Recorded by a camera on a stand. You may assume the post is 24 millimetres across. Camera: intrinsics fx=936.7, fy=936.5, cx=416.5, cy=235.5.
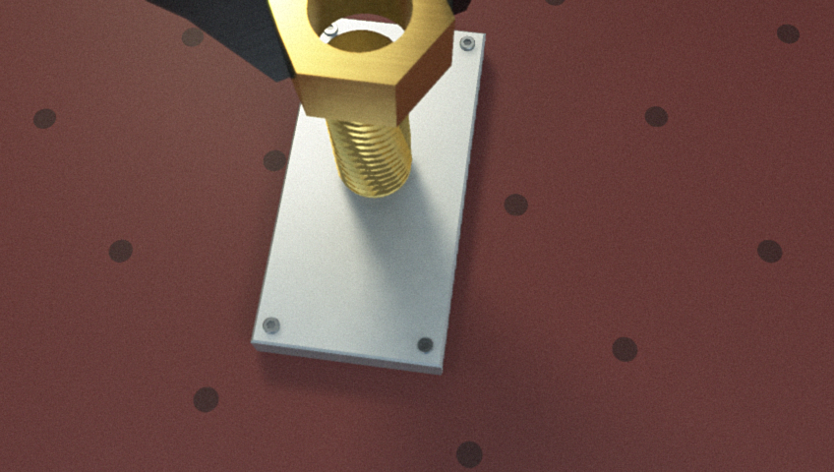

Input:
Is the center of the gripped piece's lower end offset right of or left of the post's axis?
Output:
Right
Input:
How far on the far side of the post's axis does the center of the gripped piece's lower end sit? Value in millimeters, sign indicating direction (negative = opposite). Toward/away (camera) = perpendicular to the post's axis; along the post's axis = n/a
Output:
+0.5
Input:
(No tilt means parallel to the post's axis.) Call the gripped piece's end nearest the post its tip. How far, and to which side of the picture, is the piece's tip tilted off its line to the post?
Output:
2° to the left
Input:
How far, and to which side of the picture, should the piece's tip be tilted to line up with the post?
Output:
2° to the right
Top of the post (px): (359, 66)
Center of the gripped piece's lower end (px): (363, 55)
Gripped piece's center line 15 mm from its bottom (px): (360, 20)
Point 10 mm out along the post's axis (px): (356, 45)
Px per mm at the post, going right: 3.9
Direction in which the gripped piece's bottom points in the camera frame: [0.00, 0.36, 0.93]
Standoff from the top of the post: 4.3 mm
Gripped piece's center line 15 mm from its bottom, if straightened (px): (359, 21)
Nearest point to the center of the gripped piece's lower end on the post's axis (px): (357, 57)
